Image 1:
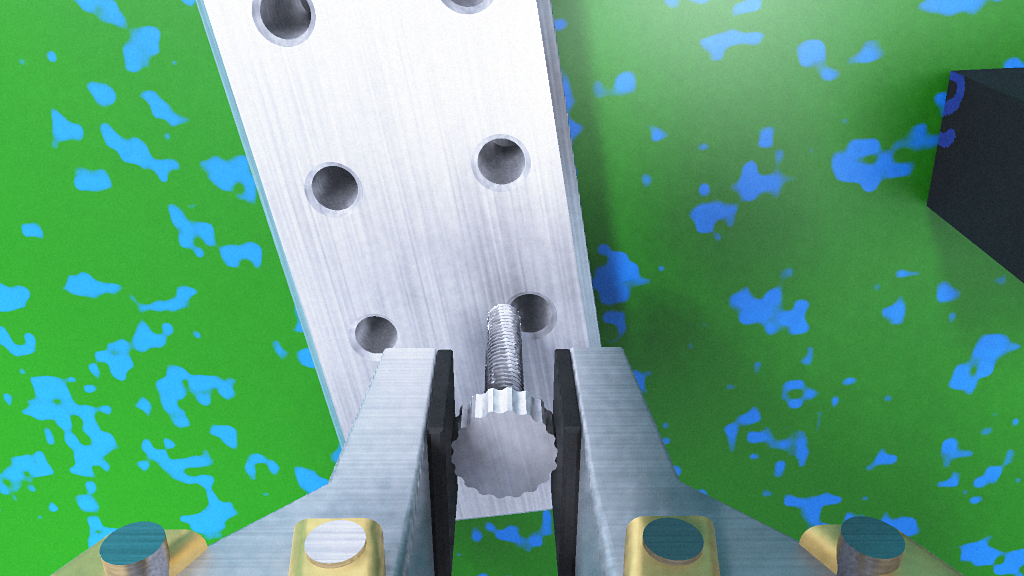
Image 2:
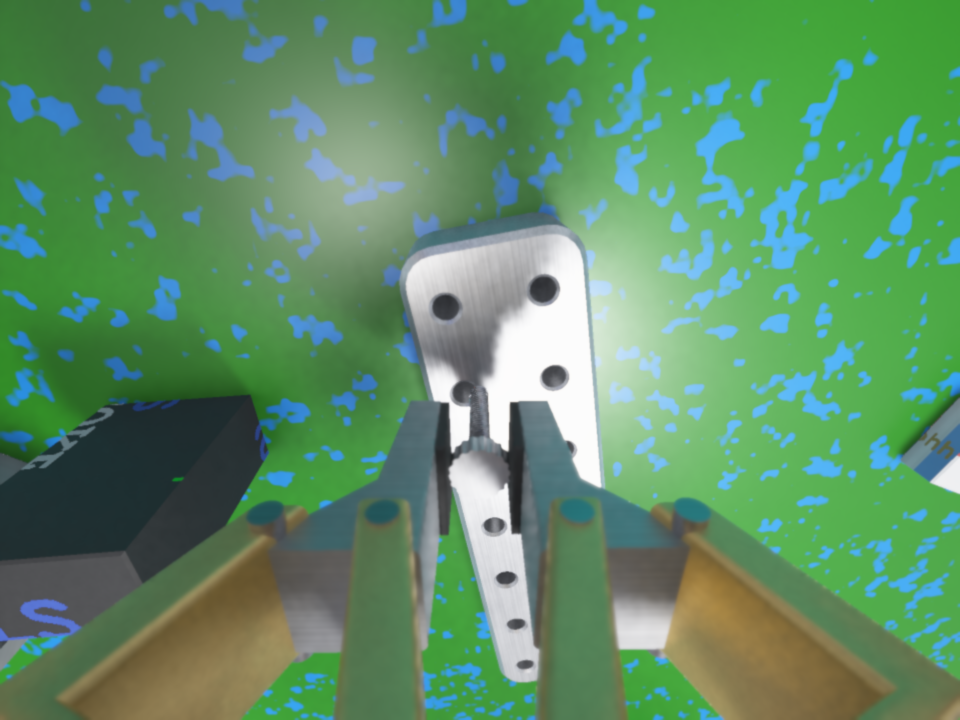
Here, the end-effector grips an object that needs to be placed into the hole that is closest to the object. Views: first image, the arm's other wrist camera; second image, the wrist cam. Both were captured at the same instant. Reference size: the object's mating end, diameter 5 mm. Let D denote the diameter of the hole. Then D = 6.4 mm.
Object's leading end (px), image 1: x=503, y=317
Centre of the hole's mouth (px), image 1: x=529, y=316
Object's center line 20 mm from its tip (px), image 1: x=504, y=393
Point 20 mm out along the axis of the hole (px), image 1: x=527, y=391
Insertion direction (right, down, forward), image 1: [0.03, -0.43, 0.90]
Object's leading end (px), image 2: x=479, y=393
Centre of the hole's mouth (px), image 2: x=464, y=394
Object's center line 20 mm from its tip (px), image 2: x=479, y=438
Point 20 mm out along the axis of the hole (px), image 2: x=466, y=439
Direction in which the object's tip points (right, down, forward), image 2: [-0.01, -0.44, 0.90]
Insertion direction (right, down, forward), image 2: [-0.05, -0.44, 0.90]
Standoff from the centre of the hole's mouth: 0 mm
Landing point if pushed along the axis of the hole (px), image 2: x=479, y=392
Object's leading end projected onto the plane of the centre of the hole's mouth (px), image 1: x=503, y=317

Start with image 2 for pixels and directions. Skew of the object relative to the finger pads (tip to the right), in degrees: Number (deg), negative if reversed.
0.0

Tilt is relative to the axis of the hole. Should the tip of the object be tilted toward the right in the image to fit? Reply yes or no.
no

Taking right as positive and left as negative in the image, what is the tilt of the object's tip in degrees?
2.4°

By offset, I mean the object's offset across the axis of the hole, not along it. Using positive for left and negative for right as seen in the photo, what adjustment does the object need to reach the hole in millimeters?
+4 mm
